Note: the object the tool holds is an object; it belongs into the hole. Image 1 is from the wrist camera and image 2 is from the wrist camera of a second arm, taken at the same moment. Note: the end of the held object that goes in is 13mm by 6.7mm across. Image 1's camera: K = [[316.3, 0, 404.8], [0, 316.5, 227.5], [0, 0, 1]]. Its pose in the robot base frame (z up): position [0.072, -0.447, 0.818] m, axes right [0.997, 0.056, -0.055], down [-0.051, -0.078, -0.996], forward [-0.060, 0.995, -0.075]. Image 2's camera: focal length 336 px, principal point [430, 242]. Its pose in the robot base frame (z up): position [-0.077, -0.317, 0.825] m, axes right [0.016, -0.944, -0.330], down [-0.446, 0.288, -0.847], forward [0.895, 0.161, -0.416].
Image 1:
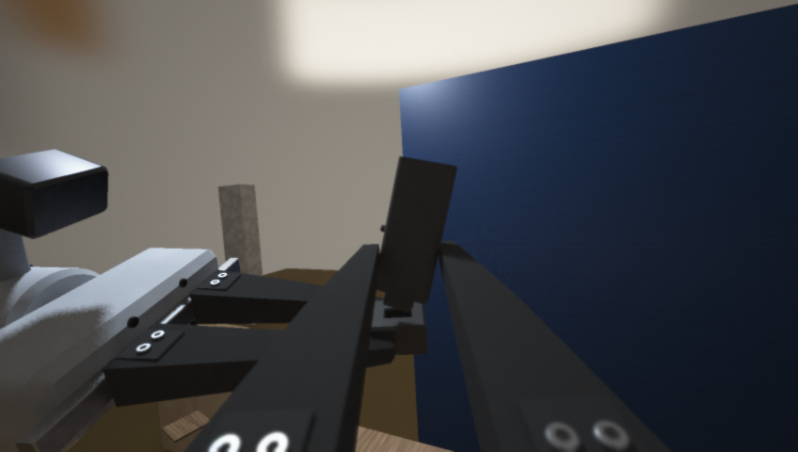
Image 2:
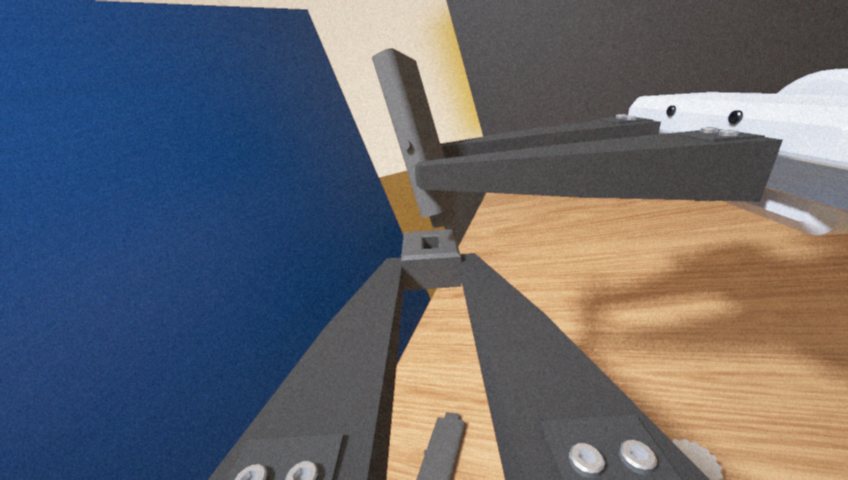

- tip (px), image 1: [397, 306]
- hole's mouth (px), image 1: [398, 312]
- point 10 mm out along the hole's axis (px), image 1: [397, 295]
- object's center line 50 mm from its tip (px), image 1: [419, 203]
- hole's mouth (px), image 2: [430, 241]
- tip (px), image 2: [444, 223]
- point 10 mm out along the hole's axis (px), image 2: [429, 220]
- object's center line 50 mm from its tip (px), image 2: [409, 107]
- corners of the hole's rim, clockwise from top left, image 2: [422, 235], [438, 234], [439, 247], [423, 248]
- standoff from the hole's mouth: 7.9 mm
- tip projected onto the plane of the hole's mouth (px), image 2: [445, 240]
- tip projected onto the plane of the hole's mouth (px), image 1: [398, 320]
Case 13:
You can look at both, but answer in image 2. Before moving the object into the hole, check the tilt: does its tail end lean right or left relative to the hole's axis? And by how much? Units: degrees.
left, 14°
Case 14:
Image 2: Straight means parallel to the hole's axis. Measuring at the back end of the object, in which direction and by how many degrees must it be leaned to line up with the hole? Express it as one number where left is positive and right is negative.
-14°
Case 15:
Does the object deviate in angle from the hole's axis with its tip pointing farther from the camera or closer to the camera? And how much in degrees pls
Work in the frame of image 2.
closer, 14°
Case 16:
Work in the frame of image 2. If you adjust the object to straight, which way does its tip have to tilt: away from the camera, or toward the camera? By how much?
Away from the camera, 14 degrees
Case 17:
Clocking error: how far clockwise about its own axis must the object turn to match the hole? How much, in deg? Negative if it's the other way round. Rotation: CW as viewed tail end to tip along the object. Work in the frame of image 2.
-20
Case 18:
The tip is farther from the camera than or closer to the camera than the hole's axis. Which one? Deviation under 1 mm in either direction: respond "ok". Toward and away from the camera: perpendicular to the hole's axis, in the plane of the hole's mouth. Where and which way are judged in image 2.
ok
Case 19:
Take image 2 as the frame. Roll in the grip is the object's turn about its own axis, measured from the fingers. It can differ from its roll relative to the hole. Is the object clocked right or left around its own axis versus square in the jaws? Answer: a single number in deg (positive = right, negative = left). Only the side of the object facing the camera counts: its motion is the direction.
-19
